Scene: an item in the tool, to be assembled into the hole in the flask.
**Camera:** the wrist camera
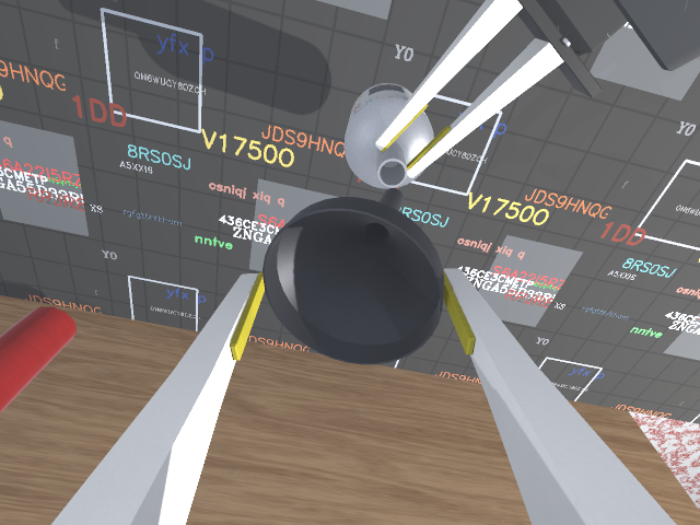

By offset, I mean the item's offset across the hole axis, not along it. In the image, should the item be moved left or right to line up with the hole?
Right
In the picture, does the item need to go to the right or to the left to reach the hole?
It needs to go to the right.
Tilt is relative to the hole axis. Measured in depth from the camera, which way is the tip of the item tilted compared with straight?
Away from the camera
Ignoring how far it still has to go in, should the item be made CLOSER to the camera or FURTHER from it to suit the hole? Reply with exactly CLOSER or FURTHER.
CLOSER
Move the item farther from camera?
No
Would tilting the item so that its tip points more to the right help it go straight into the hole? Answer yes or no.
no
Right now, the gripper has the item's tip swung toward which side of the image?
Right
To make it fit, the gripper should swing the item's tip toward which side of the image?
Left
